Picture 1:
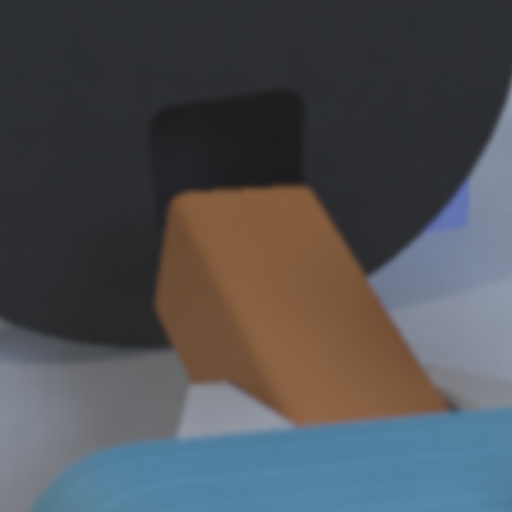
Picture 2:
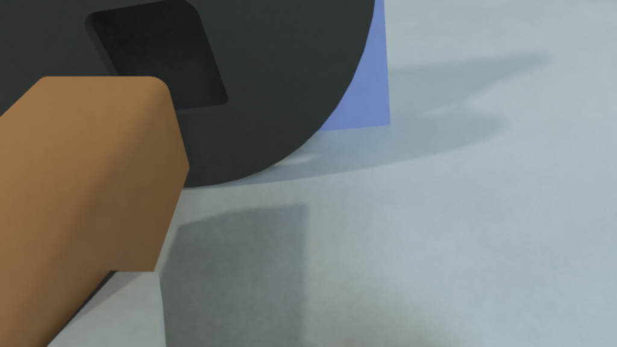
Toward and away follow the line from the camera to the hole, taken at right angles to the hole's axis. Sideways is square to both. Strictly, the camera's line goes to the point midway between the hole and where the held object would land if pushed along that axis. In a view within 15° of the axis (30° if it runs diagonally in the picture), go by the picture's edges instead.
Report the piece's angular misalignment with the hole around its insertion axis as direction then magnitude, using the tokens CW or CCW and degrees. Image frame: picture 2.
CW 10

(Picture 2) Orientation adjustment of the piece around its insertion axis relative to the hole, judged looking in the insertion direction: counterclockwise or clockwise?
counterclockwise

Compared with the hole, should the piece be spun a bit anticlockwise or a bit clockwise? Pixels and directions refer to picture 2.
anticlockwise

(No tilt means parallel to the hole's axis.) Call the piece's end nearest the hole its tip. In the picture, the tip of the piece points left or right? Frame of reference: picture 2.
left

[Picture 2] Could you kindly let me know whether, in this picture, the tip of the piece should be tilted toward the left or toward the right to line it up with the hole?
The tip should be tilted toward the right.

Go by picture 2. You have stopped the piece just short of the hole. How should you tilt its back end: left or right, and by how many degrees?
Left, 4°

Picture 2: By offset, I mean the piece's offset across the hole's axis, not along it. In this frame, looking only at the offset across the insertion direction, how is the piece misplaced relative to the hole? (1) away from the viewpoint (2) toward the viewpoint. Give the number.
1

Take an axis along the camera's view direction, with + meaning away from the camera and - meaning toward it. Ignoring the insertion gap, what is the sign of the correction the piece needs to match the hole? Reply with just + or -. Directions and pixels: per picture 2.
-
